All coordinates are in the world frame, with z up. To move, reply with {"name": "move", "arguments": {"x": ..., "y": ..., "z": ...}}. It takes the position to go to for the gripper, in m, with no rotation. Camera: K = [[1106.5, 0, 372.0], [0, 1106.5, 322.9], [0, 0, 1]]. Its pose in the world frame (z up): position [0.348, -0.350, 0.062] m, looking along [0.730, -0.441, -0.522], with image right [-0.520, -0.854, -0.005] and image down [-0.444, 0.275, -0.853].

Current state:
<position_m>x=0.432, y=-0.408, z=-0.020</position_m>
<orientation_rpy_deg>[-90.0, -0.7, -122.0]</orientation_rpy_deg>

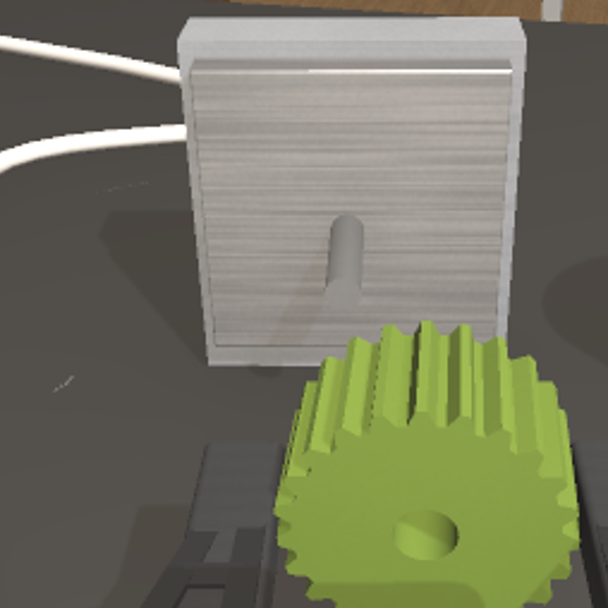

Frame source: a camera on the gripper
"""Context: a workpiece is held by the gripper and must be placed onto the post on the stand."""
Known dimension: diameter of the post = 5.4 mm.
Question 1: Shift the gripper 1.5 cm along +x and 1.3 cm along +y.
{"name": "move", "arguments": {"x": 0.447, "y": -0.395, "z": -0.020}}
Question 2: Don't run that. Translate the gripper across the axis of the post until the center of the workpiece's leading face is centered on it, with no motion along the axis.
{"name": "move", "arguments": {"x": 0.438, "y": -0.398, "z": -0.019}}
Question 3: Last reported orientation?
[-90.0, -0.7, -122.0]
